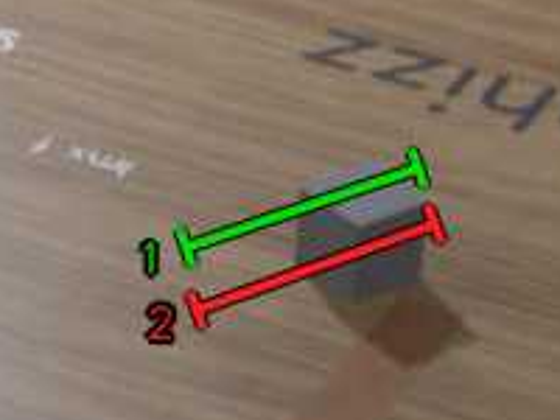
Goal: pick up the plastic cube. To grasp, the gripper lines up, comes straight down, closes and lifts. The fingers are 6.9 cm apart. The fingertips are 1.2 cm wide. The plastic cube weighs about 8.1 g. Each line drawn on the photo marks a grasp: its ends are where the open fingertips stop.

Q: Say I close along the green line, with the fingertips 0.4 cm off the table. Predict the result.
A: The fingers miss it, and close on air.
